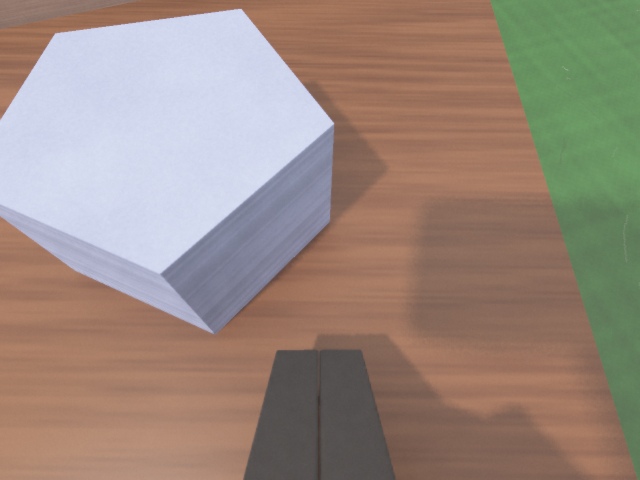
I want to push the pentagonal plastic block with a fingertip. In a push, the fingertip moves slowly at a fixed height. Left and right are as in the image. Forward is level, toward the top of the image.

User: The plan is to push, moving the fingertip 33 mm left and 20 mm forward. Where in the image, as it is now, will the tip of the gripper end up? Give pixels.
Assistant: (172, 285)

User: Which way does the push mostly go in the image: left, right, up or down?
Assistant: left

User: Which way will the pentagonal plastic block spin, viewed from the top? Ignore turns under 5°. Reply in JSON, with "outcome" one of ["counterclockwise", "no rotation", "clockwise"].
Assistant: {"outcome": "clockwise"}
